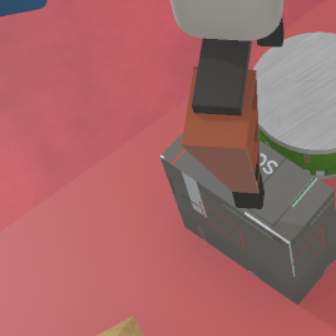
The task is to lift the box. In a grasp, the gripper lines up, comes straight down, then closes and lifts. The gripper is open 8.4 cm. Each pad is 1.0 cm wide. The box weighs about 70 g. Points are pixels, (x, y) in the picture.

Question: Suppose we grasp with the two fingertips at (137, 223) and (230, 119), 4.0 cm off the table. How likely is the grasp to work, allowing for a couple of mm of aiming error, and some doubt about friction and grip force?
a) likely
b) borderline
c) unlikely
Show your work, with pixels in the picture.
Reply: Way in: clear.
The fingers overlap it by 4.3 cm from their tips.
They meet a corner or a slope.
That's too steep for friction to hold.
Answer: c
